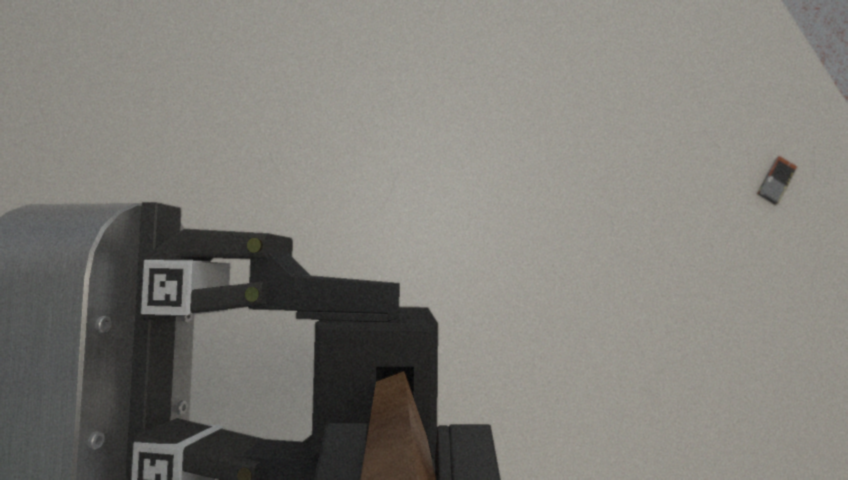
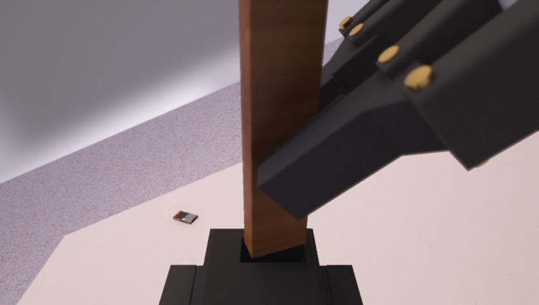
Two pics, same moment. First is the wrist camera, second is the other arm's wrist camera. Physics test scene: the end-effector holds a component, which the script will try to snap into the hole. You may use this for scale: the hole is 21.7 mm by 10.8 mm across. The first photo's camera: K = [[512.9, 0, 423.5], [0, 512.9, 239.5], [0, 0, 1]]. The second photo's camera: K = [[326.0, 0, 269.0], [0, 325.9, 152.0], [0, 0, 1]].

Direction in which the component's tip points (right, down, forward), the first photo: [-0.06, 0.07, 1.00]
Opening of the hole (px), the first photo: [394, 405]
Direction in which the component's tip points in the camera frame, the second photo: [-0.02, 0.88, 0.48]
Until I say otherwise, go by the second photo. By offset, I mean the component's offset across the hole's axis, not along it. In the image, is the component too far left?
No
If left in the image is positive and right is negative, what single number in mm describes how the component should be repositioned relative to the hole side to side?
+0.7 mm
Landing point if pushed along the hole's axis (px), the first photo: [401, 408]
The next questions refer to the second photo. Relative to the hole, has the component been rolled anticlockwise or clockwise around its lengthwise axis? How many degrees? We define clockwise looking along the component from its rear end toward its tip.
20° anticlockwise
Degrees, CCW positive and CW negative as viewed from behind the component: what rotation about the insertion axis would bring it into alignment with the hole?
-20°
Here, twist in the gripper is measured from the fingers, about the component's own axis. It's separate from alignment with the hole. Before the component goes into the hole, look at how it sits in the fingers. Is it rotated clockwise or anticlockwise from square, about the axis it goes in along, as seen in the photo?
It's rotated anticlockwise from square.
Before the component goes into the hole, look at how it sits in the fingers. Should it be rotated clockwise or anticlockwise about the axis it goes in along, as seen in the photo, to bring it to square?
It should be rotated clockwise.
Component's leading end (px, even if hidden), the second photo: [274, 244]
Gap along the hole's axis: 0.6 mm
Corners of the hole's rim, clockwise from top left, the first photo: [376, 366], [414, 366], [413, 444], [374, 444]
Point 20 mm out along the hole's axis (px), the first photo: [391, 425]
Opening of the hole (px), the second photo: [272, 249]
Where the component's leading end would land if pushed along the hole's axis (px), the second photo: [274, 245]
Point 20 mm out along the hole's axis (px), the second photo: [274, 203]
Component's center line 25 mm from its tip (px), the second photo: [276, 183]
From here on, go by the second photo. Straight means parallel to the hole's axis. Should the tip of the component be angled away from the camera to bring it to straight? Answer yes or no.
yes
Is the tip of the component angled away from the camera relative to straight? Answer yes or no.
no
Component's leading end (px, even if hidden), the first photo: [401, 408]
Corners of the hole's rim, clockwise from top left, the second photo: [241, 238], [302, 237], [306, 262], [239, 262]
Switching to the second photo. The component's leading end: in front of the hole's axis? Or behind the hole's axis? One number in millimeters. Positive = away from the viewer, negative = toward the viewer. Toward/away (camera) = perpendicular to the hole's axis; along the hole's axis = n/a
2.0
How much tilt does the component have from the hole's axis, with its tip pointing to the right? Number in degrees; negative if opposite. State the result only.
0
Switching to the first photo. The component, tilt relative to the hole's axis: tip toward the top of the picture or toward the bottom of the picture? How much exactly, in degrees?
0°
